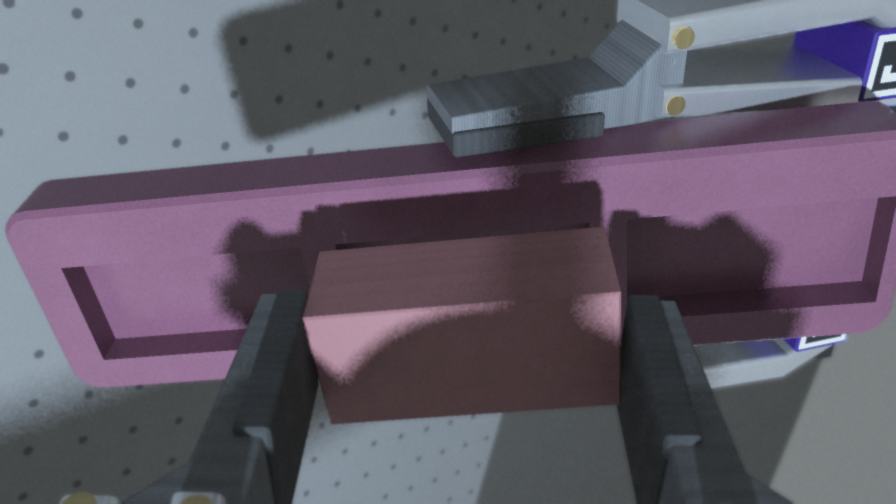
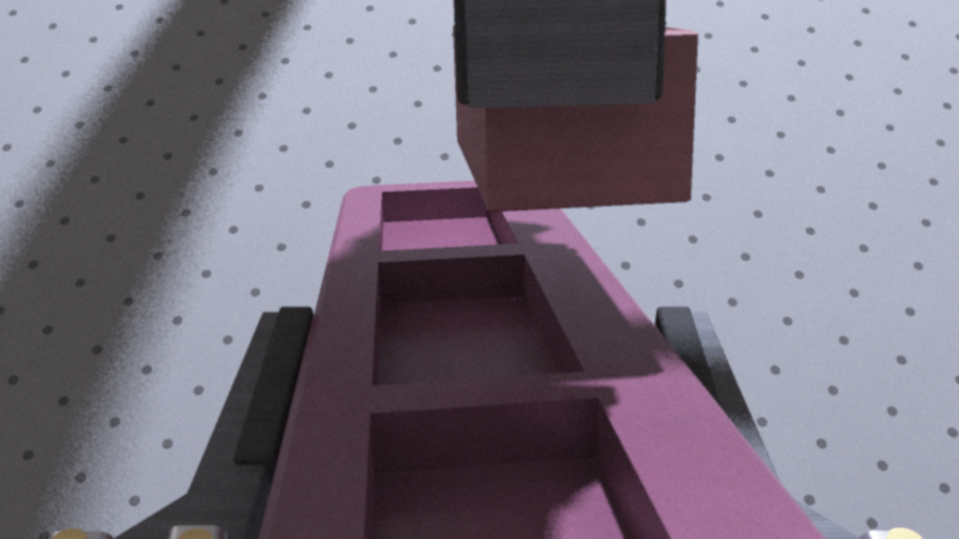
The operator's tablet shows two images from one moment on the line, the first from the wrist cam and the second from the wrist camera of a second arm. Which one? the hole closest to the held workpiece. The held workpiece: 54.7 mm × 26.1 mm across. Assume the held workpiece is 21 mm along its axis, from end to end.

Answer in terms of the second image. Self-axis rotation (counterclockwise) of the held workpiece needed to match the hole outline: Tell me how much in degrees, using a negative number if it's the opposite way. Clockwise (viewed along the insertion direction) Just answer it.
0

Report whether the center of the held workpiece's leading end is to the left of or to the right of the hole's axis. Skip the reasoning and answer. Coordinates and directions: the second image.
Right

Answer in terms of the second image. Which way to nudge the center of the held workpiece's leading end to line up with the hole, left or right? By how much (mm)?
14.8 mm left

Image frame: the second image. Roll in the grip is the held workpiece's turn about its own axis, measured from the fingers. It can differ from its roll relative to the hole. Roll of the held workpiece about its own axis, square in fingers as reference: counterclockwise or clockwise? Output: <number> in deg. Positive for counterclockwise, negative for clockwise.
7

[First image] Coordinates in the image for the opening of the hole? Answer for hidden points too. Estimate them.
(467, 285)

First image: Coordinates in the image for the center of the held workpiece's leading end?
(467, 292)

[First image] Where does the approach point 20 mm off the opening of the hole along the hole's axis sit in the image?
(466, 340)

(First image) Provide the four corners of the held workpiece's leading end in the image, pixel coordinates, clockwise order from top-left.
(322, 252), (602, 227), (604, 331), (346, 350)

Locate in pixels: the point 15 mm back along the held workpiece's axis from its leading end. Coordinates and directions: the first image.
(466, 341)

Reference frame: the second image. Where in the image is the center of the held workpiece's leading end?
(552, 167)

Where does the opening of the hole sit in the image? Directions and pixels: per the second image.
(462, 307)

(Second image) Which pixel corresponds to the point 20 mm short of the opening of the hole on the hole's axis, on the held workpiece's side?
(458, 187)

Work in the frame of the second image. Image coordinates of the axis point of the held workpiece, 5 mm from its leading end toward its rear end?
(552, 135)

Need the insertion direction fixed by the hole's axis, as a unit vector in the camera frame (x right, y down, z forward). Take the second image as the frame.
[0.03, 0.95, 0.30]

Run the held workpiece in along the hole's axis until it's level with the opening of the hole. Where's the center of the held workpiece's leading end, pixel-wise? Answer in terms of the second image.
(553, 305)

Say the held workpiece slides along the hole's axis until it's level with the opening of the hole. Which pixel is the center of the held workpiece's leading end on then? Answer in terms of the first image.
(468, 231)
